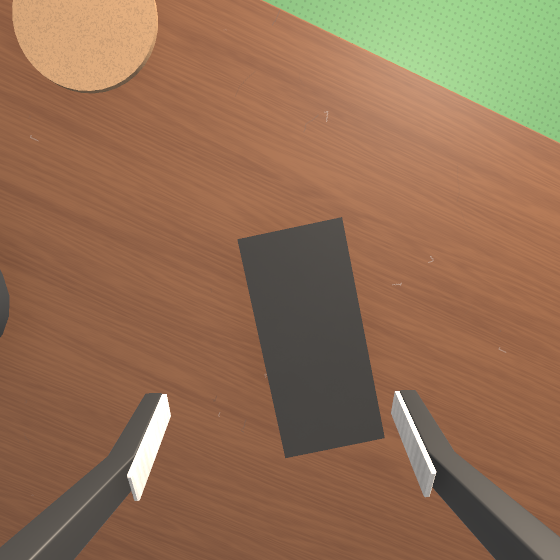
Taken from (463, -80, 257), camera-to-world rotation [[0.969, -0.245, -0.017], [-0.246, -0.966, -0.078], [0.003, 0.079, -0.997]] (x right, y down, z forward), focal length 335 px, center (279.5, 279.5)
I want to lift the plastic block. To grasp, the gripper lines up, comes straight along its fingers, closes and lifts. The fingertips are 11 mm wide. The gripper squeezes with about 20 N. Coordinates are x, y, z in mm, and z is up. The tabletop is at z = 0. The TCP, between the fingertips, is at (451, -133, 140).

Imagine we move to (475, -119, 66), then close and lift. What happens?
It's held firmly, and lifts cleanly.

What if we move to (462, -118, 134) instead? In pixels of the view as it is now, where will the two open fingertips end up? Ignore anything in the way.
(192, 354) and (407, 352)

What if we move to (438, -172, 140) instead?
(165, 511) and (382, 509)

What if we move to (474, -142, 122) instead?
(244, 392) and (438, 390)

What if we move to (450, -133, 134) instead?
(173, 398) and (387, 395)
